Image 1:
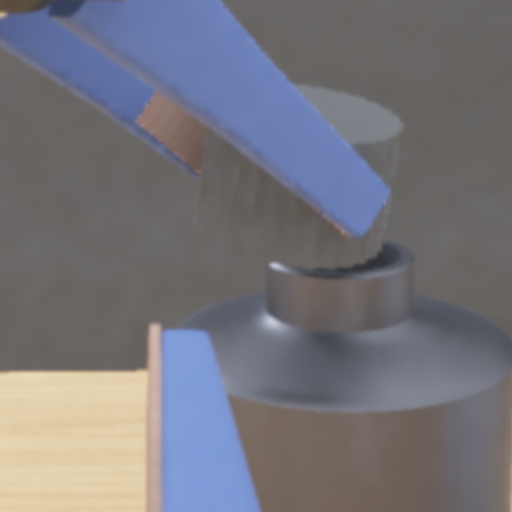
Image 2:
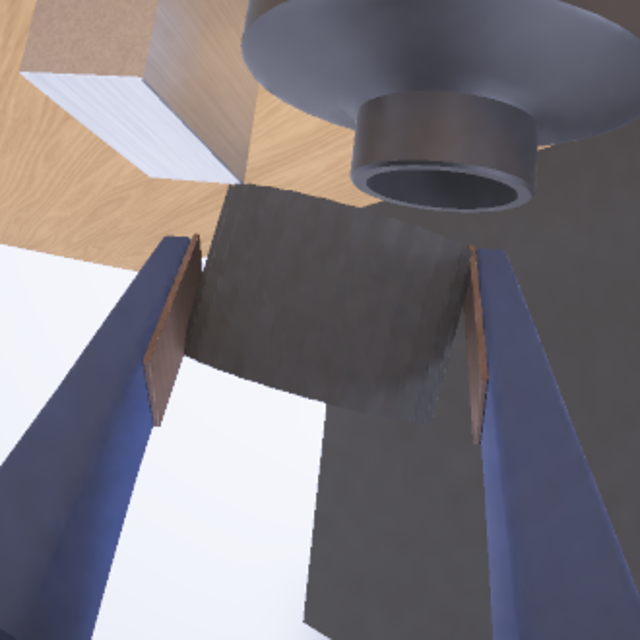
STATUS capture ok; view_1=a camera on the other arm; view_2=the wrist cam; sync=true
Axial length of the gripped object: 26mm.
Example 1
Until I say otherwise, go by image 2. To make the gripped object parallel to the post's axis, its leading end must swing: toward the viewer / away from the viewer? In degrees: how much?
4.0° away
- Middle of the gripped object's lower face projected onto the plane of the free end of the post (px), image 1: (287, 286)
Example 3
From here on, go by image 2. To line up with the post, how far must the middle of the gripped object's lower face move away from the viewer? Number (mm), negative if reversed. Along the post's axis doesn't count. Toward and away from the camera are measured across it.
+22.6
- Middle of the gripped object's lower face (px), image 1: (287, 229)
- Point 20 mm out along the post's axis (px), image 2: (431, 300)
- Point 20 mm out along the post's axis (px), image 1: (339, 167)
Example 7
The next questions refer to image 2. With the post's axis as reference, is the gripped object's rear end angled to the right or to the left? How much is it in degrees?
9.5° left
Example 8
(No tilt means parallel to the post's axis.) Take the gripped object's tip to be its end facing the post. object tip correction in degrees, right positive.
-9.5
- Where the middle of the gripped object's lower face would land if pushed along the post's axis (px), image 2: (360, 146)
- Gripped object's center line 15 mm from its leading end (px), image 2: (324, 318)
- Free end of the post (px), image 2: (441, 190)
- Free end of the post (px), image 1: (339, 254)
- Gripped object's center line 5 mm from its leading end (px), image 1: (291, 207)
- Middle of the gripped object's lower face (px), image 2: (351, 223)
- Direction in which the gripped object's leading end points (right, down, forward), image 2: [0.26, -0.94, 0.20]
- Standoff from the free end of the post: 12.4 mm
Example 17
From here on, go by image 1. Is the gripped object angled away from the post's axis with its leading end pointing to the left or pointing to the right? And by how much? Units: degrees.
8.5° left
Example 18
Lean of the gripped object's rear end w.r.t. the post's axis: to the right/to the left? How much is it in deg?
8.5° right
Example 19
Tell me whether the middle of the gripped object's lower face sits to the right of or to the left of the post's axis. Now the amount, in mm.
11.2 mm left
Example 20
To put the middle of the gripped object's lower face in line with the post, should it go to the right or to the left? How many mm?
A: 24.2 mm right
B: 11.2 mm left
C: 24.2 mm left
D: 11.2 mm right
D
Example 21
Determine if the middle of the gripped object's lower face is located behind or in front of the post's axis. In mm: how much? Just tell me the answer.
24.3 mm in front
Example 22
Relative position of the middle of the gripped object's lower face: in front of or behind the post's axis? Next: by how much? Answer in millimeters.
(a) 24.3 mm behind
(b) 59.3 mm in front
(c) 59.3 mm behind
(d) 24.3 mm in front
d
